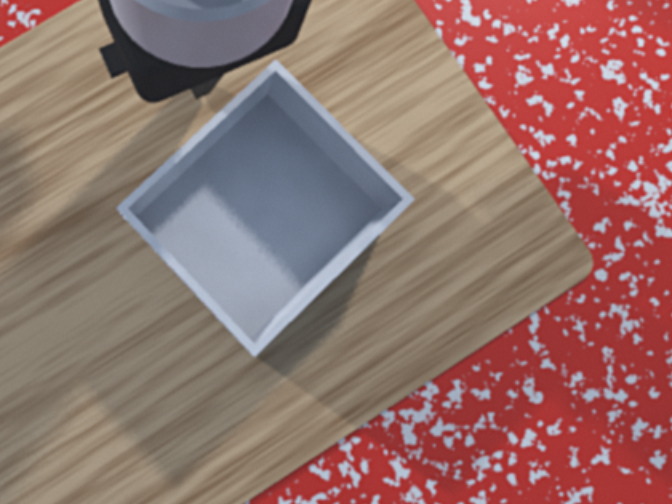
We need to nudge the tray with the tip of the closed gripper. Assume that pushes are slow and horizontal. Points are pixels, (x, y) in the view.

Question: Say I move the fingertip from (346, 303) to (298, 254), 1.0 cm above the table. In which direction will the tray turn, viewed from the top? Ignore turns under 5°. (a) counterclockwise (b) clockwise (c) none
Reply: c
